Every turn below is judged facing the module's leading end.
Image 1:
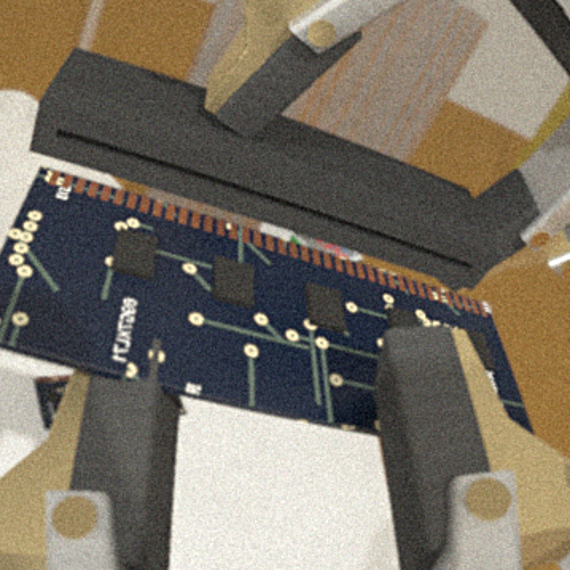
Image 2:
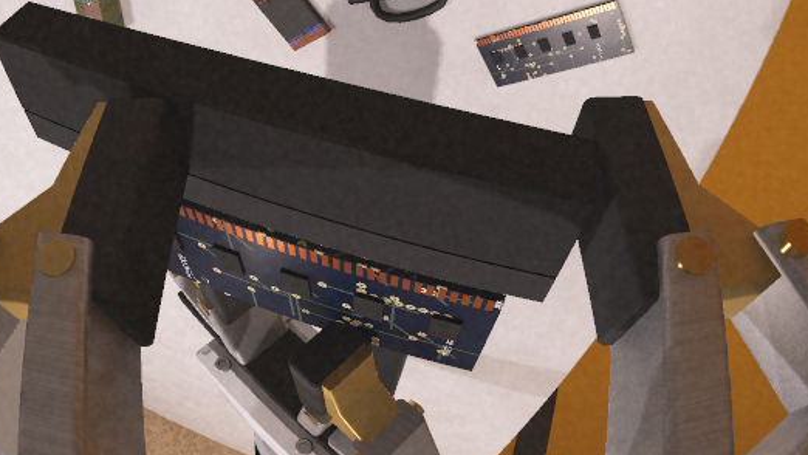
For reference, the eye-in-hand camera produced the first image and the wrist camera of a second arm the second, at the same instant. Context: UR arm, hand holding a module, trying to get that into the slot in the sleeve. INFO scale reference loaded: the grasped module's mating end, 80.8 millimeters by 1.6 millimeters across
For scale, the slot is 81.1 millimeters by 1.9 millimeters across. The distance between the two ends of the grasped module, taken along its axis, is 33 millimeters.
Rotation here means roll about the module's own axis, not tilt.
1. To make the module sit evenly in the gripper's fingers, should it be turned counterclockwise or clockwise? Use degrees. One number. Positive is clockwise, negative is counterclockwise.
25
